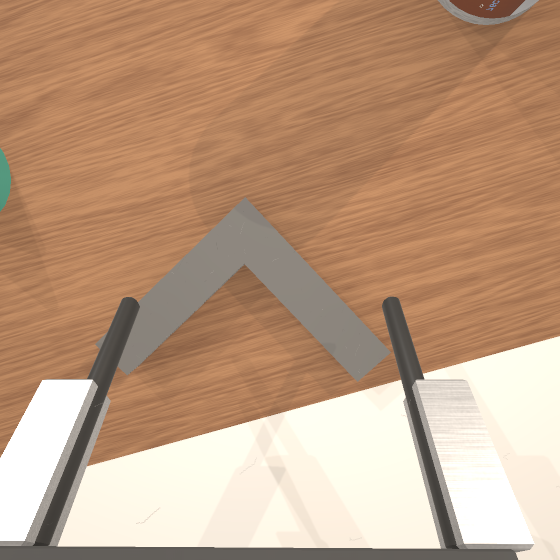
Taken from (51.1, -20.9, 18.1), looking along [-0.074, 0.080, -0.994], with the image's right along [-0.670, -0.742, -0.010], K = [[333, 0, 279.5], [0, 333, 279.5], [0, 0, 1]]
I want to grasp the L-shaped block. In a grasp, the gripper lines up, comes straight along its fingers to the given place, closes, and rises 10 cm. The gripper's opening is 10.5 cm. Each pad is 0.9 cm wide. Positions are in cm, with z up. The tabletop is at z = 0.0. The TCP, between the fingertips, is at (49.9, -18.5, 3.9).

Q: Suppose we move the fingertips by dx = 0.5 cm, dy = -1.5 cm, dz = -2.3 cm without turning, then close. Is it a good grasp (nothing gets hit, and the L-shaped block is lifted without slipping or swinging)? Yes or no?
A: No

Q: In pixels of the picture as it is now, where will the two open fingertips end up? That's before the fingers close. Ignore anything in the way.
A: (173, 265) and (384, 265)

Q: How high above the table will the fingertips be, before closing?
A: 1.6 cm
